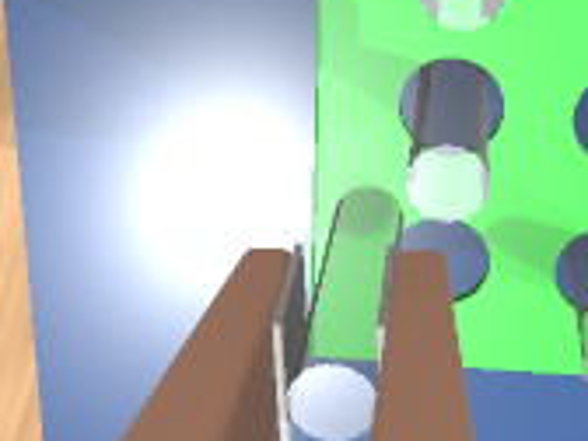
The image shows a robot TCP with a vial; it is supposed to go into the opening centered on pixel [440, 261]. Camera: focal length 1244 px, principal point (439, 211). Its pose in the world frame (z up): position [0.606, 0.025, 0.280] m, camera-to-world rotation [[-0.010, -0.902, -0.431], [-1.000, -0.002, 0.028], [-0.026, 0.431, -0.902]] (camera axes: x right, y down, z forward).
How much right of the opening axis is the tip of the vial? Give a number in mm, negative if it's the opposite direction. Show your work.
Tip at (370, 215), opening at (440, 261)
Gap along the axis ≈ 1.3 mm
Pushed straight in, it lands at (370, 210)
Its miss has a component of 74.8 px left
Scale that way ≈ 7.97 px/mm
Offset = 74.8 / 7.97 = 9.4 mm
Answer: -9.4

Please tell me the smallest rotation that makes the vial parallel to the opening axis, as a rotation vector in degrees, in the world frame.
[1, 0, 0]

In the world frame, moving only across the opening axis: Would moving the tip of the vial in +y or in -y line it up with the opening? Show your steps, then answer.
Move right ≈ 9.4 mm, along [-0.12, -0.99, 0.00]
Move away from the camera ≈ 6.0 mm, along [-0.99, 0.12, 0.00]
y: 9.4 × -0.99 + 6.0 × 0.12 = -8.6 mm
Answer: -y

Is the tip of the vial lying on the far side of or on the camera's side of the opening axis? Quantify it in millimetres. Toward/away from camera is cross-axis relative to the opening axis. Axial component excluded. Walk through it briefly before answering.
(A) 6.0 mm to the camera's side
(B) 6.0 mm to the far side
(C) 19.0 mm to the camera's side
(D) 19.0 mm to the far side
Tip at (370, 215), opening at (440, 261)
Gap along the axis ≈ 1.3 mm
Pushed straight in, it lands at (370, 210)
Its miss has a component of 43.0 px towards the camera
Scale that way ≈ 7.11 px/mm
Offset = 43.0 / 7.11 = 6.0 mm
Answer: A

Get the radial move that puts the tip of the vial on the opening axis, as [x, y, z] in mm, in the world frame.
[-7.1, -8.6, 0.0]

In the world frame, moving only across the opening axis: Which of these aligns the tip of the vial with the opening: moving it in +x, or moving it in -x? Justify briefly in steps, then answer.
Move right ≈ 9.4 mm, along [-0.12, -0.99, 0.00]
Move away from the camera ≈ 6.0 mm, along [-0.99, 0.12, 0.00]
x: 9.4 × -0.12 + 6.0 × -0.99 = -7.1 mm
Answer: -x

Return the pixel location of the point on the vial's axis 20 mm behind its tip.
(353, 295)

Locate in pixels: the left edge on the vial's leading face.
(338, 211)

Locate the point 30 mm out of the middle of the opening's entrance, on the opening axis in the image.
(432, 395)

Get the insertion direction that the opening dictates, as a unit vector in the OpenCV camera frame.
[0.03, -0.43, 0.90]

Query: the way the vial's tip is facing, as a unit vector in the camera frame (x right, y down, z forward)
[0.04, -0.44, 0.90]

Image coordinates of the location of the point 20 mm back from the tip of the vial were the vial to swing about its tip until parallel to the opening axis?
(355, 294)
